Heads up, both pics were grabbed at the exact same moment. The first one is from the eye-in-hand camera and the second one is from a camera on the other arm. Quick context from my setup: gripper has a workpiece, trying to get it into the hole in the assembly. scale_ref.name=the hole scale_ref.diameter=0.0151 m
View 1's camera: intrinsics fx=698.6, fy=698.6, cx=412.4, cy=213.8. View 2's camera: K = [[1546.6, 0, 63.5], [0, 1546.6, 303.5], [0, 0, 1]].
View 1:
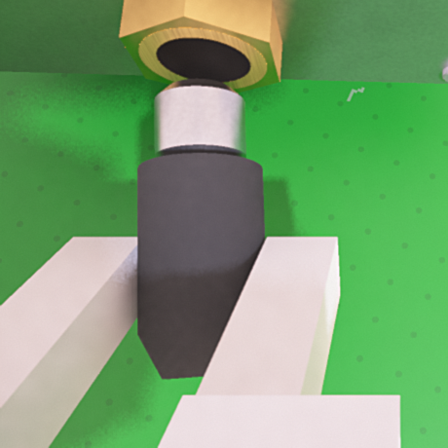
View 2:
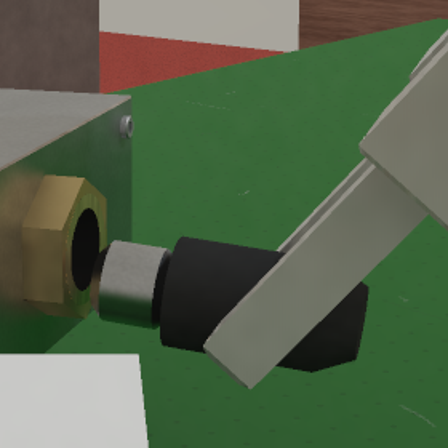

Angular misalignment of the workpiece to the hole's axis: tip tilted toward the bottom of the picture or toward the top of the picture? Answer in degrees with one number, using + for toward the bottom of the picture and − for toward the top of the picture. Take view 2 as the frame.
-4
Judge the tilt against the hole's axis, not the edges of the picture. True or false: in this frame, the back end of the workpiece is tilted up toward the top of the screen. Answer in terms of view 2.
False
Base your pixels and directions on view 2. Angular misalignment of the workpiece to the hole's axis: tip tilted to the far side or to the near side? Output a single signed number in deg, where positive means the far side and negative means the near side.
-6
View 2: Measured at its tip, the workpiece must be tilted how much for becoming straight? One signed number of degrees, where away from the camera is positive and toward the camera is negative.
+6°
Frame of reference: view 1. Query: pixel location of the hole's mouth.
[204, 61]
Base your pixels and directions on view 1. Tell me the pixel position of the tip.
[200, 90]
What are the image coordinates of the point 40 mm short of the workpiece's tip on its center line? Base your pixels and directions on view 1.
[204, 327]
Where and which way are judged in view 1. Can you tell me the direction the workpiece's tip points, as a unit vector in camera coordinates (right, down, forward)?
[-0.07, -0.98, 0.19]
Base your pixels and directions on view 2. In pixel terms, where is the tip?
[97, 278]
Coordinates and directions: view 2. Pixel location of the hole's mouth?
[85, 249]
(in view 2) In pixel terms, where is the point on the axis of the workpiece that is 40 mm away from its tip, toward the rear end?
[319, 316]
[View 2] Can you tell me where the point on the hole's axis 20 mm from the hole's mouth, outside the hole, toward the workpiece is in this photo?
[191, 259]
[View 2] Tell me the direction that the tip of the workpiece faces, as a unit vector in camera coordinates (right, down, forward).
[-0.96, -0.17, 0.24]
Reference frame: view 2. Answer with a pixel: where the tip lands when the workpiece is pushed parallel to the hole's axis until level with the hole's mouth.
[82, 277]
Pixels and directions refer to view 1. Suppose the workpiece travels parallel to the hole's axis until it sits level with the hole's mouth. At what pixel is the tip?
[201, 74]
